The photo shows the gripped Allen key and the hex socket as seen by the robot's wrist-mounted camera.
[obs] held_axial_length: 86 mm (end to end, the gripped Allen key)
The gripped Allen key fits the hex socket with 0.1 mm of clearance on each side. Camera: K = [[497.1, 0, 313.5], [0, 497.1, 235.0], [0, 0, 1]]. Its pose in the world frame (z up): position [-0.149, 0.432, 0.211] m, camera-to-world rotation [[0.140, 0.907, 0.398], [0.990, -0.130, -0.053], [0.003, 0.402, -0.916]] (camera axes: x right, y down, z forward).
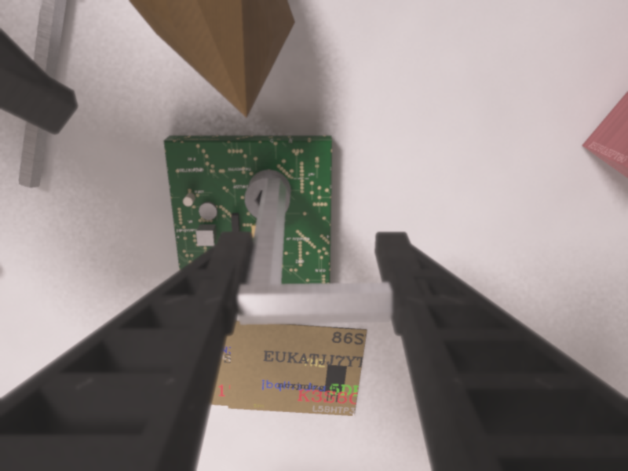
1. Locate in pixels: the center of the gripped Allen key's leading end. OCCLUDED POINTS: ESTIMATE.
(274, 187)
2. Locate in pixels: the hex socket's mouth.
(267, 199)
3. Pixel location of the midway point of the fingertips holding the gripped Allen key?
(314, 242)
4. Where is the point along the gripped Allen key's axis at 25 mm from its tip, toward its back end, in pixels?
(271, 211)
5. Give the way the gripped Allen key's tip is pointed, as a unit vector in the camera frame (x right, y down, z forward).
[-0.03, -0.40, 0.91]
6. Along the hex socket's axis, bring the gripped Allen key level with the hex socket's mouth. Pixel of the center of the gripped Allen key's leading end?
(275, 184)
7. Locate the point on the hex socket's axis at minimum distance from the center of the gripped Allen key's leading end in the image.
(266, 203)
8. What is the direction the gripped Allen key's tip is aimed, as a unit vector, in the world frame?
[-0.01, -0.03, -1.00]
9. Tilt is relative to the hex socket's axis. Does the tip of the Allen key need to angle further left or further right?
Further right
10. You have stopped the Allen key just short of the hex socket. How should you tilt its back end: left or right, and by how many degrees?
Left, 1.7°
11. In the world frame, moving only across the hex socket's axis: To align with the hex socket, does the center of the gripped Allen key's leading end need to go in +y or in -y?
-y
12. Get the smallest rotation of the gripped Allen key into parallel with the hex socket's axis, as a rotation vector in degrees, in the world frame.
[2, 0, 0]
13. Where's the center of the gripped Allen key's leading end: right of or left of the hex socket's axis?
Right
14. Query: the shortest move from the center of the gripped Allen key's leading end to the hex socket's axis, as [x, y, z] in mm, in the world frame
[5.8, -4.3, 0.0]
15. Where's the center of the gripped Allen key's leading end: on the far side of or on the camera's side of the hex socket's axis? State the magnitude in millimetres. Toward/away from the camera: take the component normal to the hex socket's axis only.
7.0 mm to the camera's side
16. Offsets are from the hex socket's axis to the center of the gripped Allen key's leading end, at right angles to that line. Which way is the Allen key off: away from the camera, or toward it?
toward
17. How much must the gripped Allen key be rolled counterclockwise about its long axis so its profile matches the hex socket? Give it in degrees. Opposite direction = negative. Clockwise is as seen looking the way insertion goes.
0.0
